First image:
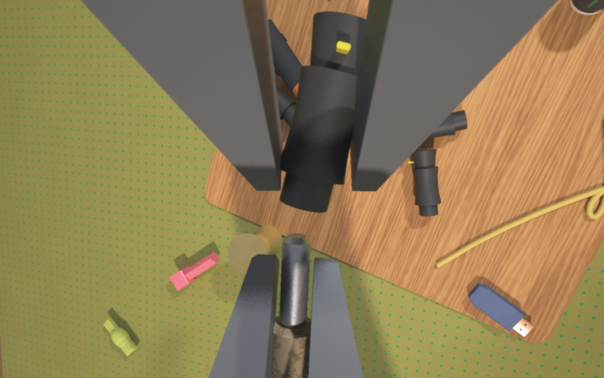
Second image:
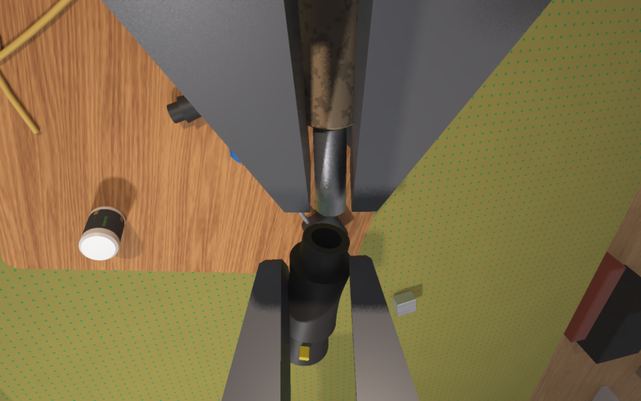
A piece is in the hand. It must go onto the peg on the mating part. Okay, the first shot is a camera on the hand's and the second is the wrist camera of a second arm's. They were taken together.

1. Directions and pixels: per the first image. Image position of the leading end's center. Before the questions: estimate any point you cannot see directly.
(303, 205)
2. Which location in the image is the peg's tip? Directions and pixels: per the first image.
(297, 235)
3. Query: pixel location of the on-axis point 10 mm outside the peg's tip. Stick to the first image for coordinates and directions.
(298, 204)
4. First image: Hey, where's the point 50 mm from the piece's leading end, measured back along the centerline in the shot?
(344, 39)
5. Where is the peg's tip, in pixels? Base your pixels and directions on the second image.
(330, 211)
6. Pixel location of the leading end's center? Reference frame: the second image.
(326, 237)
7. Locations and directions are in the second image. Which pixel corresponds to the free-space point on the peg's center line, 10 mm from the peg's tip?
(331, 237)
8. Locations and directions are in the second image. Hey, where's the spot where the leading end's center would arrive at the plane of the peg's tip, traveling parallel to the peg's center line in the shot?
(326, 212)
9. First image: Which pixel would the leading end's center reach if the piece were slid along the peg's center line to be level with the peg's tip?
(301, 236)
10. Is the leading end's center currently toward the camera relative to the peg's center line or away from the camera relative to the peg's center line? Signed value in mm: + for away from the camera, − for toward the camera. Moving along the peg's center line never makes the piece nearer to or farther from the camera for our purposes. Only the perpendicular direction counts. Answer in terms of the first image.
-0.5
